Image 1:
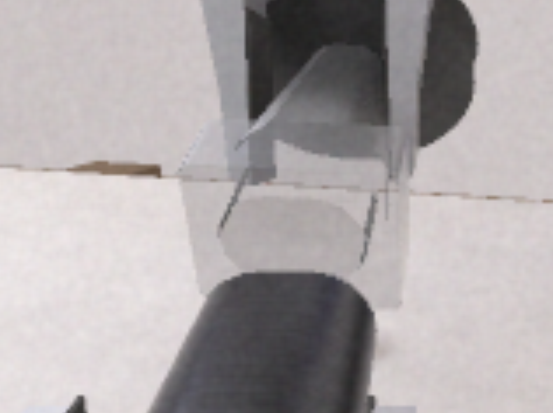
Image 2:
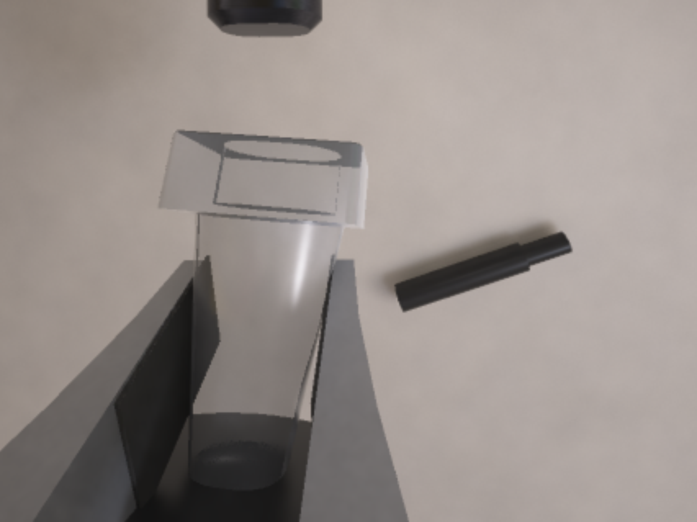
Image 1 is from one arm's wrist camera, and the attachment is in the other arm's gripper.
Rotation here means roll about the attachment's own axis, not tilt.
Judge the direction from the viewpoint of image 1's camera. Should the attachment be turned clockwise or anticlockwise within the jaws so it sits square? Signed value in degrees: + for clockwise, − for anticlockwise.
-2

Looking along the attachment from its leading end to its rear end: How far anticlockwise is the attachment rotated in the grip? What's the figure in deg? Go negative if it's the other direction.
-2

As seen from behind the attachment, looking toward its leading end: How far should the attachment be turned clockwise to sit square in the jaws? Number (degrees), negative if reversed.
+2

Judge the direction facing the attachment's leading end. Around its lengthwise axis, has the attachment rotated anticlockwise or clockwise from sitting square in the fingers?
Clockwise
